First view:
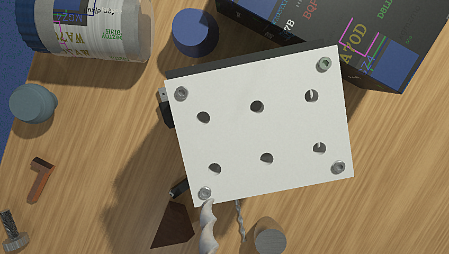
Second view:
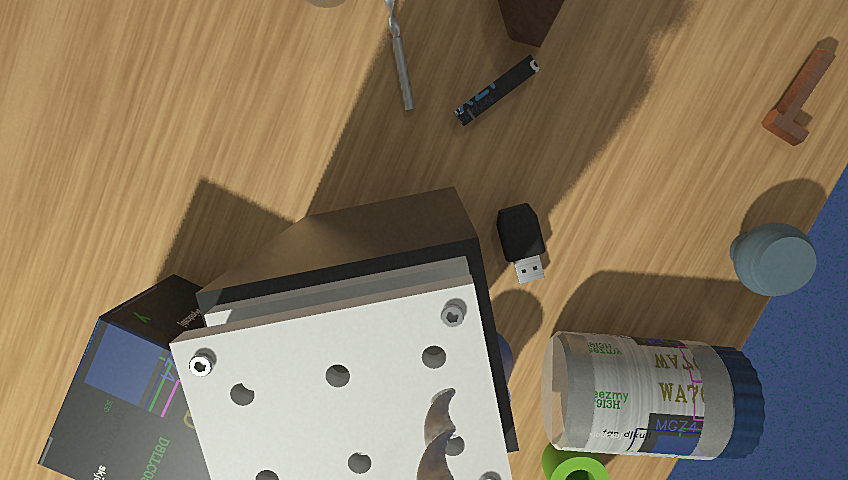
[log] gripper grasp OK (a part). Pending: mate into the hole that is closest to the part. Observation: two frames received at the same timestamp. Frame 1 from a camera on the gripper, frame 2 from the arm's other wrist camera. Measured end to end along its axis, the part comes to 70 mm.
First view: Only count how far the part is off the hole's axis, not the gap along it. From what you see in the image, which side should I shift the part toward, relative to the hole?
The right
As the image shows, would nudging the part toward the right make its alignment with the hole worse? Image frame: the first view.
No
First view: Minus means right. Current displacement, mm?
0.8 mm
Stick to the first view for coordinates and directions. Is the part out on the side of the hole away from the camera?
Yes
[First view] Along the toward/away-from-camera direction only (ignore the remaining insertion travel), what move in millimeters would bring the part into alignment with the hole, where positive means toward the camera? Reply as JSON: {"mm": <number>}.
{"mm": 3.0}
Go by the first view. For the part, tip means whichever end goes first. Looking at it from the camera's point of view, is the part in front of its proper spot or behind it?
behind
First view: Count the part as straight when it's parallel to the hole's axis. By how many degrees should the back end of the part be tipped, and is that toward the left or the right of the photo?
4°, toward the left.
